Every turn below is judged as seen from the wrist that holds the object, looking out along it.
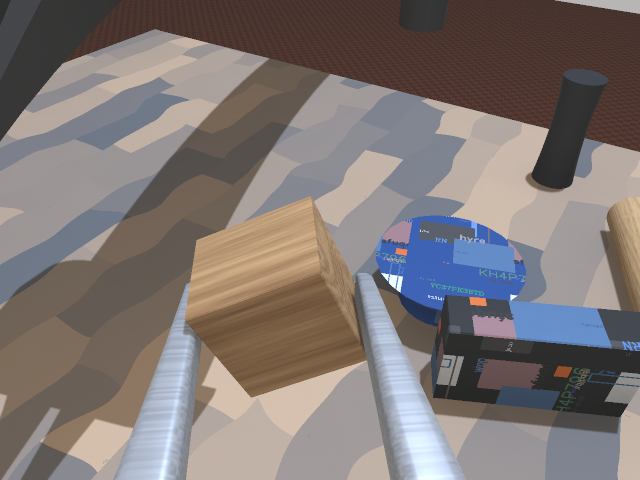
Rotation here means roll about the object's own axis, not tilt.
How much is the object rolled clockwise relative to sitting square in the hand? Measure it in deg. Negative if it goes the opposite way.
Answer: -23

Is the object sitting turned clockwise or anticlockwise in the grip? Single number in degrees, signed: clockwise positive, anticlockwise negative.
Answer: -23

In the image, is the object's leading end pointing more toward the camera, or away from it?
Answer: away
